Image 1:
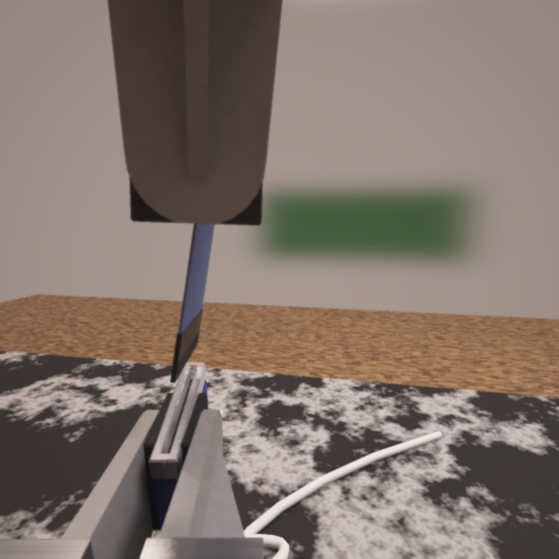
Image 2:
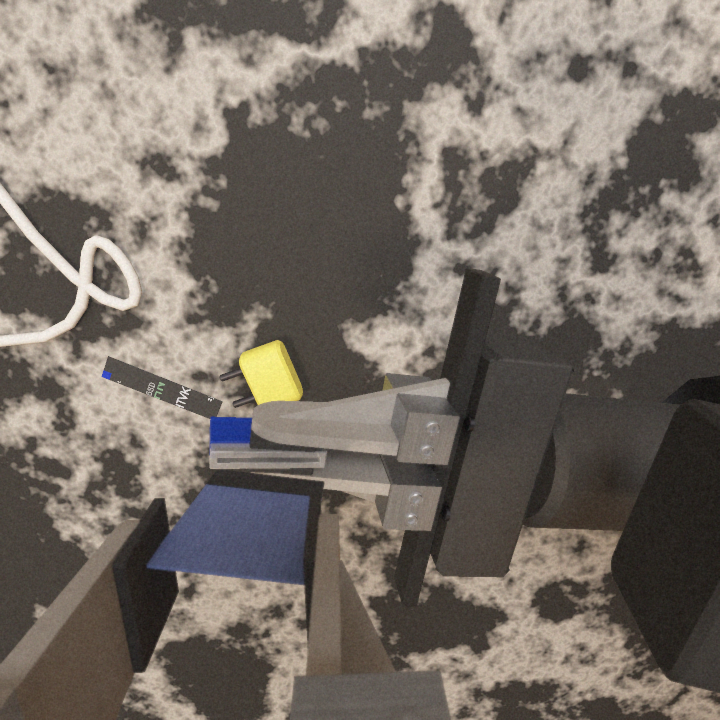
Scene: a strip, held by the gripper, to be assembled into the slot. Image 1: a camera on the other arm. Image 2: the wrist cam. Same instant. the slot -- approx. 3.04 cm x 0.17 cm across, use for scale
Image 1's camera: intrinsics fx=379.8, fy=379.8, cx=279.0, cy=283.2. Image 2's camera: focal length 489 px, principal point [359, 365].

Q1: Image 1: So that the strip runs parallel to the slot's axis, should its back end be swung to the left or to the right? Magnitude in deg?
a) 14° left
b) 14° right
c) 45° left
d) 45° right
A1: a
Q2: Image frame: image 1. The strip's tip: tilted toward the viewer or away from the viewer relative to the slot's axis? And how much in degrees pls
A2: 15° toward
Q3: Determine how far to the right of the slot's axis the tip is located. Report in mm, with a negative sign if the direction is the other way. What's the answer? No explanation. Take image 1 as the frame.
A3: 2.2
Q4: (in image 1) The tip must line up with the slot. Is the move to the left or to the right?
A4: left
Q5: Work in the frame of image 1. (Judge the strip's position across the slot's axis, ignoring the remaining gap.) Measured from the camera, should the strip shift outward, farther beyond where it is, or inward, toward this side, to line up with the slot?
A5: Inward
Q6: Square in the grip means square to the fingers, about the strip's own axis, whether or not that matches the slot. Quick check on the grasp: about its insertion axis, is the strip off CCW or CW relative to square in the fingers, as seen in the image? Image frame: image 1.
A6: CW
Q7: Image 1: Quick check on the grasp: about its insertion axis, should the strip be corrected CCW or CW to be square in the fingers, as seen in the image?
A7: CCW
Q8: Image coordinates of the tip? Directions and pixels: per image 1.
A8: [186, 360]
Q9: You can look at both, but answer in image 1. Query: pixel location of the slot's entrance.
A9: [181, 402]
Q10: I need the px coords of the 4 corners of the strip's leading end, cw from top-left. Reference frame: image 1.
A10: [193, 343], [197, 344], [175, 382], [170, 382]
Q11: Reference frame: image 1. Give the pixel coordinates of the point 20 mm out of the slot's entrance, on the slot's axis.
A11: [173, 332]
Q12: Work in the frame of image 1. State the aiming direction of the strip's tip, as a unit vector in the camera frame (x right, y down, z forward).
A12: [-0.16, 0.98, 0.09]
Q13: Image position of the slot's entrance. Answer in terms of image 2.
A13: [270, 460]
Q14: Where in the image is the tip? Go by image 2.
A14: [270, 476]
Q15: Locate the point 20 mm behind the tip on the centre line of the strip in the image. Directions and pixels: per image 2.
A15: [255, 510]
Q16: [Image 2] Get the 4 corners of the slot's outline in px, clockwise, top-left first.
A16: [217, 458], [320, 458], [319, 462], [217, 463]
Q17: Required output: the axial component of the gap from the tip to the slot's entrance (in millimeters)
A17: 11.6
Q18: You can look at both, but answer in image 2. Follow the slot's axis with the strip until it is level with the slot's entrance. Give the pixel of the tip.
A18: [266, 455]
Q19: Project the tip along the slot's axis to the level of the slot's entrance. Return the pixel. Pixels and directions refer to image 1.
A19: [190, 399]
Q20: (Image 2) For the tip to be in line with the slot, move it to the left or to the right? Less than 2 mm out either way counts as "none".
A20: none
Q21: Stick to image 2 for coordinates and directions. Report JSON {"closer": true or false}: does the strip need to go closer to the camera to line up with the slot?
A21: {"closer": false}
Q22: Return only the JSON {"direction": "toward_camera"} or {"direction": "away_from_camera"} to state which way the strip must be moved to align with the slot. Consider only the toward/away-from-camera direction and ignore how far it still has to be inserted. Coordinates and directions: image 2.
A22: {"direction": "away_from_camera"}
